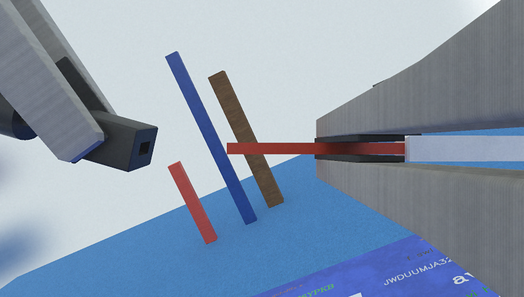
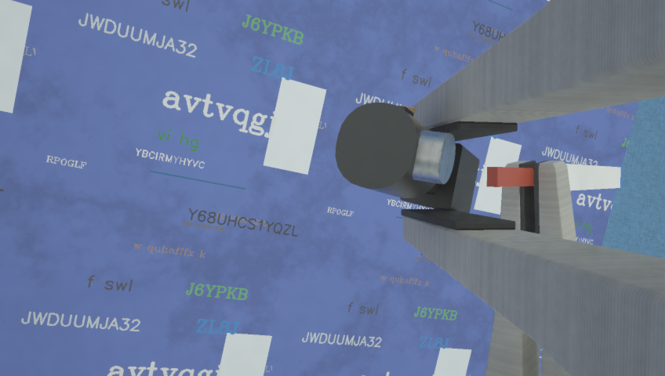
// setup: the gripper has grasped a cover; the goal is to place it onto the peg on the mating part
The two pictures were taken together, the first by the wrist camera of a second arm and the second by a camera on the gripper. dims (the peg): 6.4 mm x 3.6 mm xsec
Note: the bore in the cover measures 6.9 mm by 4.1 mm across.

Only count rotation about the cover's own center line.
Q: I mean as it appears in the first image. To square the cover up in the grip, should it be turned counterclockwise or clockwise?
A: Clockwise

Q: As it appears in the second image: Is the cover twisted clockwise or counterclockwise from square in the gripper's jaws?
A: Clockwise

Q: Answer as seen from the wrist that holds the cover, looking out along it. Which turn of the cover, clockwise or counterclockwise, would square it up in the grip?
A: Counterclockwise
